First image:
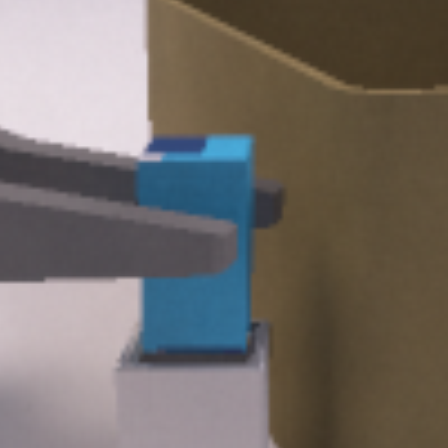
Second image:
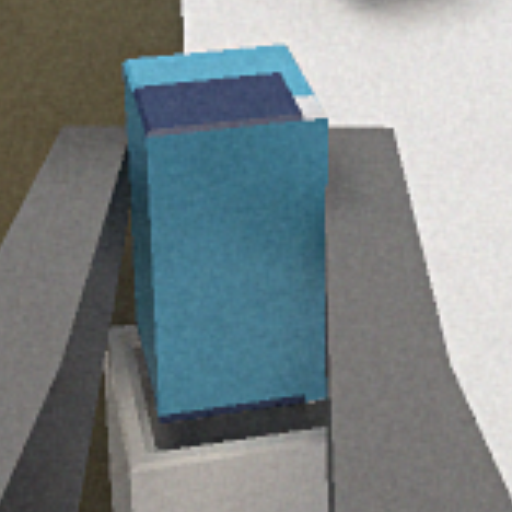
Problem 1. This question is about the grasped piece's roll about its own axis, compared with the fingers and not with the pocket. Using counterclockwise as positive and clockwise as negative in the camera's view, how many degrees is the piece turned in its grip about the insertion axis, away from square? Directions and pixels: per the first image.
+14°
